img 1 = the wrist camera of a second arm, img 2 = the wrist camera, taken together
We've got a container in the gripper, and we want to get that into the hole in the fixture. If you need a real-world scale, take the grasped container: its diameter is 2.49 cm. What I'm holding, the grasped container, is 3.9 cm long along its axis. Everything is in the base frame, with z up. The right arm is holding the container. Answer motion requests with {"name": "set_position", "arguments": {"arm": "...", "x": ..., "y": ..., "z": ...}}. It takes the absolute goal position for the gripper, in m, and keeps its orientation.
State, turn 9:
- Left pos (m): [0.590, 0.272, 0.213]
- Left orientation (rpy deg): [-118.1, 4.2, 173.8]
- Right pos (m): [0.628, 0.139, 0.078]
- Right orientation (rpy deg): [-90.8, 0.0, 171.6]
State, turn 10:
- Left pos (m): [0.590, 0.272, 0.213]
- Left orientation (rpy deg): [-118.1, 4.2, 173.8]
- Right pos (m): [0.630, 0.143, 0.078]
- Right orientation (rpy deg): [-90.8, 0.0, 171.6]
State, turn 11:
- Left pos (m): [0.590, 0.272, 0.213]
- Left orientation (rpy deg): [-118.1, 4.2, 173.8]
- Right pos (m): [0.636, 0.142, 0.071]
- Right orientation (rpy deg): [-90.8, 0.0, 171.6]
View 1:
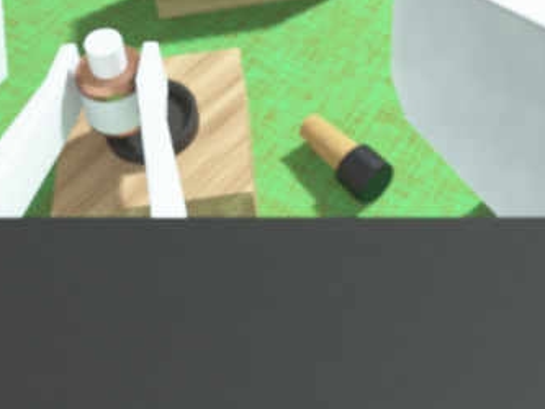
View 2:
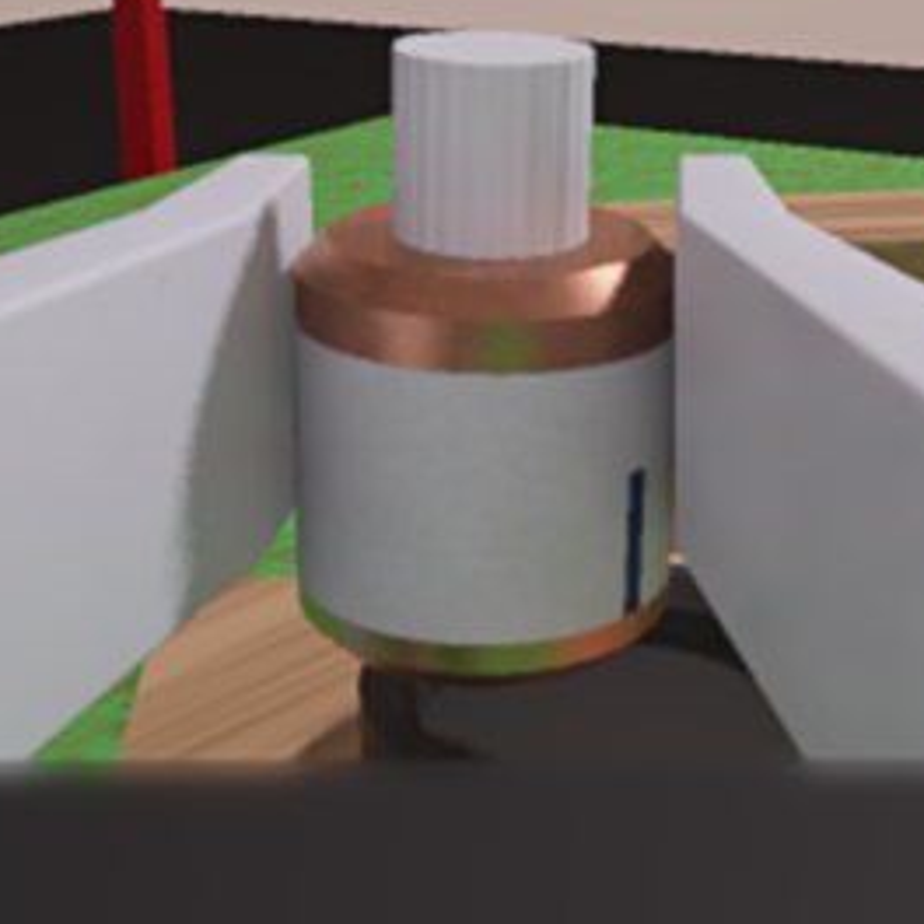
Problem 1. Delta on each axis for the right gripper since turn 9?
[0.008, 0.003, -0.007]

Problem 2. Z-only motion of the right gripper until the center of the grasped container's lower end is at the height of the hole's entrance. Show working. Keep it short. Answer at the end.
Now at [0.636, 0.142, 0.071]
Move by [0.000, 0.000, -0.006]
x: 0.636 + 0.000 = 0.636
y: 0.142 + 0.000 = 0.142
z: 0.071 - 0.006 = 0.065
Answer: {"name": "set_position", "arguments": {"arm": "right", "x": 0.636, "y": 0.142, "z": 0.065}}

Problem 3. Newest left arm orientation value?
[-118.1, 4.2, 173.8]
